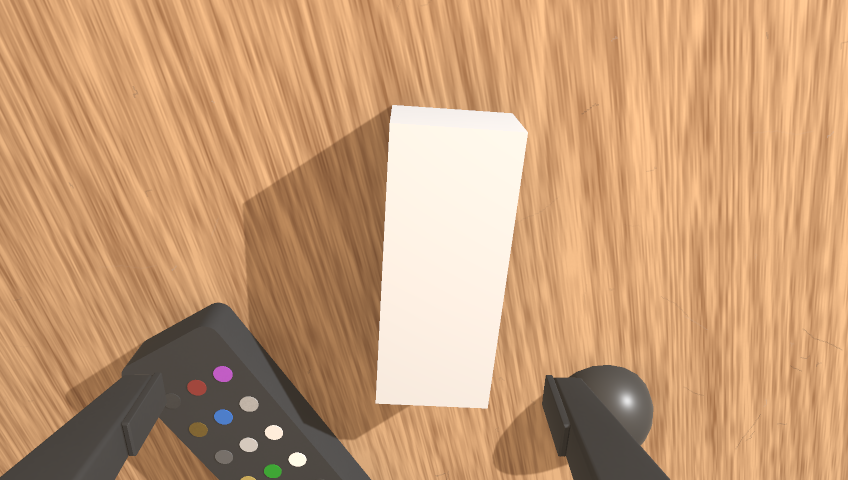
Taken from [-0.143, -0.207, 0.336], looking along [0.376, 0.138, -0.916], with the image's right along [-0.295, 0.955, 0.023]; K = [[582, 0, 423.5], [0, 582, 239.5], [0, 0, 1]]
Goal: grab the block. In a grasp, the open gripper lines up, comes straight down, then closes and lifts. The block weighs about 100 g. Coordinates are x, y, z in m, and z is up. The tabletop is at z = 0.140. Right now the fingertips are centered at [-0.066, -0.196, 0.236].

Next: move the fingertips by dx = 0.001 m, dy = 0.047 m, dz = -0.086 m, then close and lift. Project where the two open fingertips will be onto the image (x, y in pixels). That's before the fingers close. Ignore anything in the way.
[393, 266] and [613, 269]

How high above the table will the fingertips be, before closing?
0.010 m

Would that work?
No.
